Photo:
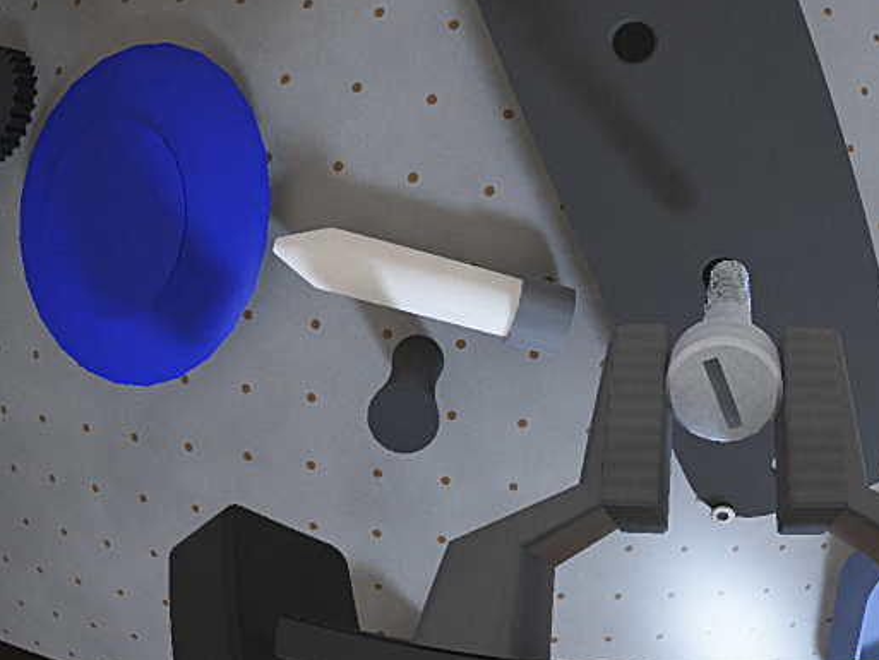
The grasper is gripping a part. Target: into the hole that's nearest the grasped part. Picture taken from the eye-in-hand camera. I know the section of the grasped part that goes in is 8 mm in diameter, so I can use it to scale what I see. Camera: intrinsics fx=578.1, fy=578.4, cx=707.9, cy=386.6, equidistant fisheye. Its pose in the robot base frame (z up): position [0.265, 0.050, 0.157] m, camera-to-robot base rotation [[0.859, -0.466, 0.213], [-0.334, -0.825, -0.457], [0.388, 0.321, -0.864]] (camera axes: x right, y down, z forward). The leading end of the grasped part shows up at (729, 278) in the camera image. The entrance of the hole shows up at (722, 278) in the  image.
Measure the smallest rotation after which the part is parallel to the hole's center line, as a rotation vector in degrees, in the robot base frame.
[1, 1, 1]
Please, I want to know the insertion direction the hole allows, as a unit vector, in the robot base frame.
[0.43, 0.00, -0.90]
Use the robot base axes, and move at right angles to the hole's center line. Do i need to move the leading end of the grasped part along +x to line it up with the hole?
no
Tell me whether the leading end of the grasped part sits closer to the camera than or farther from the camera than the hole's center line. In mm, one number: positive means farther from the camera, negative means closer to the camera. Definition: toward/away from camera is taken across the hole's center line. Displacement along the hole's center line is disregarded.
-4
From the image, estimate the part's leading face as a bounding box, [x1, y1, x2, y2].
[710, 259, 748, 295]
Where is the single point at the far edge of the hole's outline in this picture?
(722, 297)
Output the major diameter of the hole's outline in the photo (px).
41
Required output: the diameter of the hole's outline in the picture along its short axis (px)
38
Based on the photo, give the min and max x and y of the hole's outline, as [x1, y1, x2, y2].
[701, 258, 742, 297]
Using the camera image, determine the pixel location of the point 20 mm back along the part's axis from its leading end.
(727, 312)
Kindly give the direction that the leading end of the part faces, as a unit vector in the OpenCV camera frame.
[0.05, -0.47, 0.88]
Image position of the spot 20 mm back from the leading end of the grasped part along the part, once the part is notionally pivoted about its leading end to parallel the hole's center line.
(730, 315)
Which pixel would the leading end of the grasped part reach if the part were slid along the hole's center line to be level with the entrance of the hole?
(728, 262)
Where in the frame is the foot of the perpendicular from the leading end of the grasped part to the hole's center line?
(722, 294)
